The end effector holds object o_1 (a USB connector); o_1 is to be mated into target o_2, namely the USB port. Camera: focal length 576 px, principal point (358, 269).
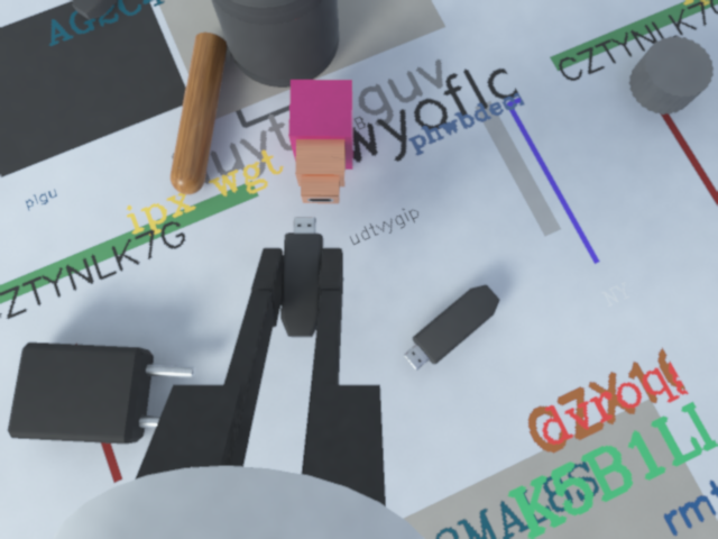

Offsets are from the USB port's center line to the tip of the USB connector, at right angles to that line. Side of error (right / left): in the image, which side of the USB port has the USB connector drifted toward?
Left

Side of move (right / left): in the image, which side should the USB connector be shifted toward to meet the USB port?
Right

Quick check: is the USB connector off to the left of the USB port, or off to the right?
It's off to the left.

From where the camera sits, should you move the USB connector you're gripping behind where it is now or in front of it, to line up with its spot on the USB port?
Behind

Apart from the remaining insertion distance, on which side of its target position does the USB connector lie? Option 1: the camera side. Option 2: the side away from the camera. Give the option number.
1
